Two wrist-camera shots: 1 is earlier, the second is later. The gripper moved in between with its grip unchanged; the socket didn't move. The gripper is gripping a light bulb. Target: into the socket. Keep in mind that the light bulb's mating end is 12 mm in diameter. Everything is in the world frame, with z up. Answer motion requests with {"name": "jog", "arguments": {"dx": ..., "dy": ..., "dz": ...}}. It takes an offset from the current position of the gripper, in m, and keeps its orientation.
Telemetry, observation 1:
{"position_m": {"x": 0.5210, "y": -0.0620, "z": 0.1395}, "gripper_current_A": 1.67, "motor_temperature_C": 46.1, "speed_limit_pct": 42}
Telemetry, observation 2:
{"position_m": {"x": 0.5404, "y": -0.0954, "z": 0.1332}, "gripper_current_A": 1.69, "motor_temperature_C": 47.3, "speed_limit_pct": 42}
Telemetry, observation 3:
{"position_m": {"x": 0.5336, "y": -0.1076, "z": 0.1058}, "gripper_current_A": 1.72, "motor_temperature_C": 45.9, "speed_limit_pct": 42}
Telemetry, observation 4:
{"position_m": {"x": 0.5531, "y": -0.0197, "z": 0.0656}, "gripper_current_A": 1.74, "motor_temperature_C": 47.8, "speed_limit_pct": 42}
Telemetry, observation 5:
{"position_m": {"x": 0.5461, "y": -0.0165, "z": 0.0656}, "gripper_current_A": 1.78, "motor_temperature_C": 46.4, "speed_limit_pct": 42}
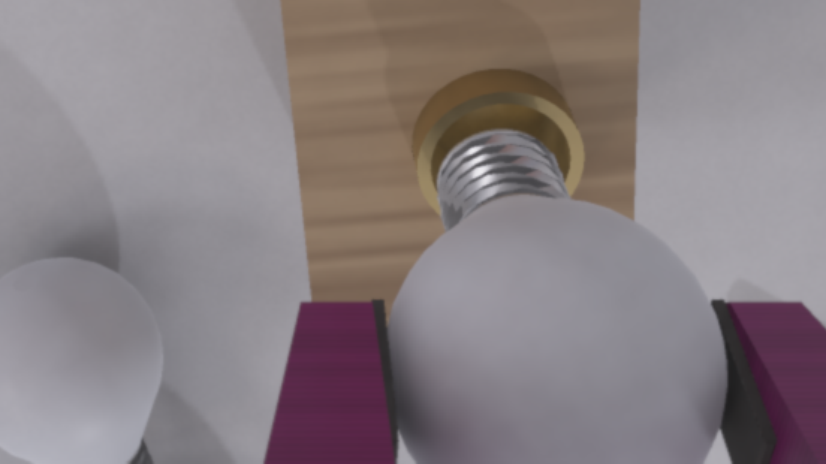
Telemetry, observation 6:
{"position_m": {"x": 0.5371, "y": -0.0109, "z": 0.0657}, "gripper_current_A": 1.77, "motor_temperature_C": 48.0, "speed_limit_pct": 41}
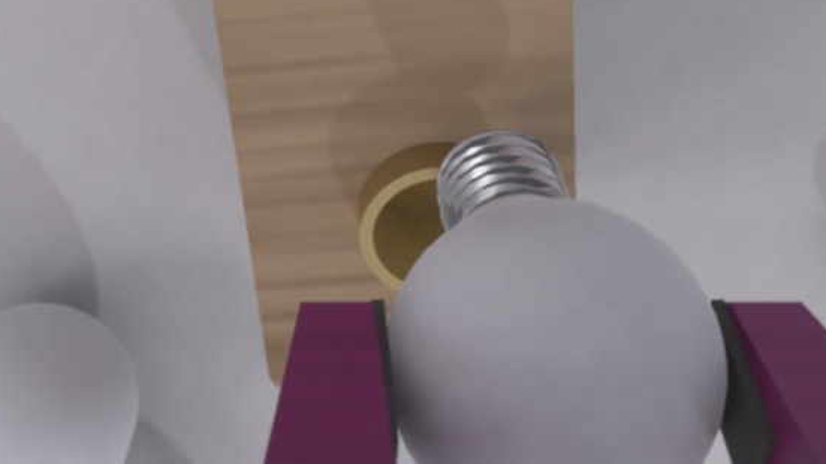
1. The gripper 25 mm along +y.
{"name": "jog", "arguments": {"dx": 0.0000, "dy": 0.0250, "dz": 0.0000}}

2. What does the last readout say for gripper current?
1.77 A

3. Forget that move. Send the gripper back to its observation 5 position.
{"name": "jog", "arguments": {"dx": 0.0090, "dy": -0.0056, "dz": -0.0001}}
